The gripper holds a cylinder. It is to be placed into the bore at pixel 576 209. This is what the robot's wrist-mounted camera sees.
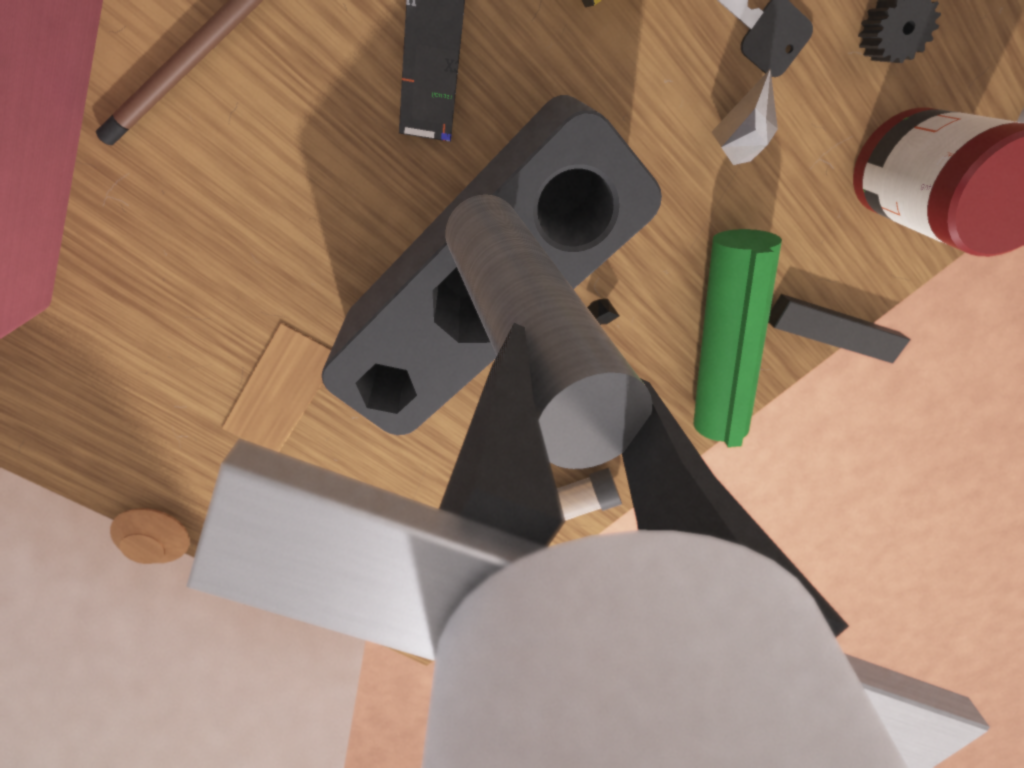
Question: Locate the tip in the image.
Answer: (482, 232)
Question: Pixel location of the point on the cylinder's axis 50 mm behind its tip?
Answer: (515, 288)
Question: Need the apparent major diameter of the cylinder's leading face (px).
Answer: 76 px
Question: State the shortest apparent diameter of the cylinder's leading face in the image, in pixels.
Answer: 70 px
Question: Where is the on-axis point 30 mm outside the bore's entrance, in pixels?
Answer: (588, 230)
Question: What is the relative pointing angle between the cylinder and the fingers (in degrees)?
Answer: 18°
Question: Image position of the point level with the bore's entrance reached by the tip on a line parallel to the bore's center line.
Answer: (482, 224)
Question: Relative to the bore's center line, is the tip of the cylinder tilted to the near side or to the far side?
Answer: Near side
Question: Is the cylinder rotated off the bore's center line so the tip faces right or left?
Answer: Left
